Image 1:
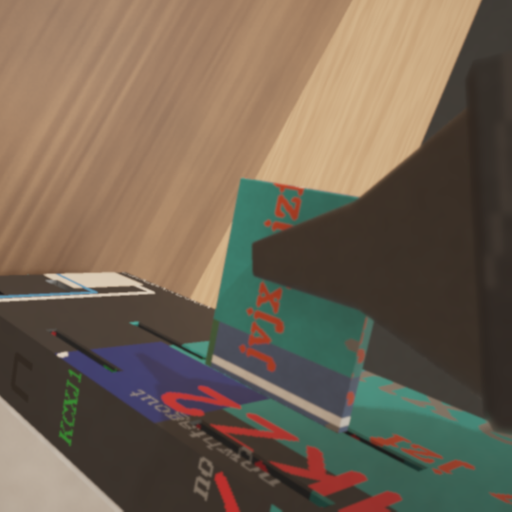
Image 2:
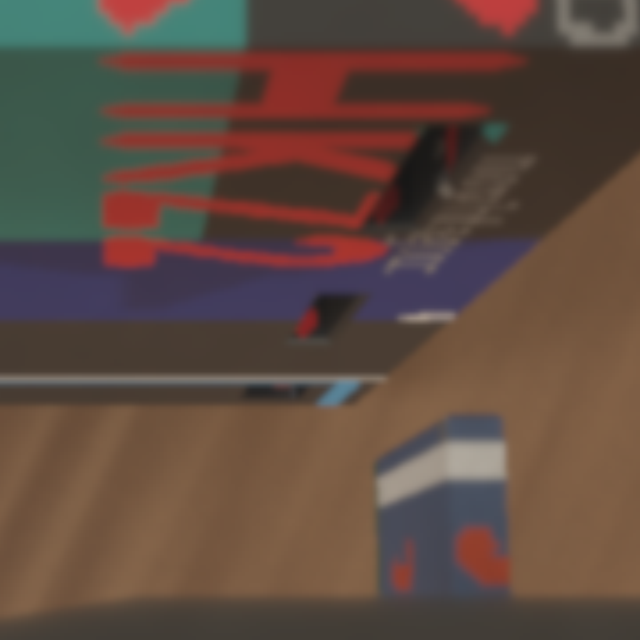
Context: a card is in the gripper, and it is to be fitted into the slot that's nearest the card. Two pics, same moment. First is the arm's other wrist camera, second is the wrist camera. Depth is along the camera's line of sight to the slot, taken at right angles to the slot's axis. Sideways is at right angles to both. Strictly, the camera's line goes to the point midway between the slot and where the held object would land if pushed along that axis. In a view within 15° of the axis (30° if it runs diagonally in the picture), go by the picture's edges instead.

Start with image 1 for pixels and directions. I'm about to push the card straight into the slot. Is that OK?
Yes. It's lined up and straight, so push it straight in.
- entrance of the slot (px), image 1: [254, 458]
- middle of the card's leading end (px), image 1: [268, 394]
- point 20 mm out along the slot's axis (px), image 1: [280, 338]
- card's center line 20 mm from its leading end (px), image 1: [295, 269]
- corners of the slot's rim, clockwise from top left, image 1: [191, 422], [201, 420], [331, 502], [321, 506]
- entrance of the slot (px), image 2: [422, 185]
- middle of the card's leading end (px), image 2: [430, 438]
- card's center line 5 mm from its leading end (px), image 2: [434, 560]
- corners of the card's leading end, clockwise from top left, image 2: [373, 458], [446, 413], [502, 413], [417, 458]
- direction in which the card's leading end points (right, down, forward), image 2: [0.00, -0.96, 0.27]
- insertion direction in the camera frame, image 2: [0.00, -0.96, 0.27]
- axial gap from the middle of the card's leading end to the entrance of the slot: 10.8 mm
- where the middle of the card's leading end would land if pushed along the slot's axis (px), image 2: [420, 185]
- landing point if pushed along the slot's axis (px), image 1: [254, 458]
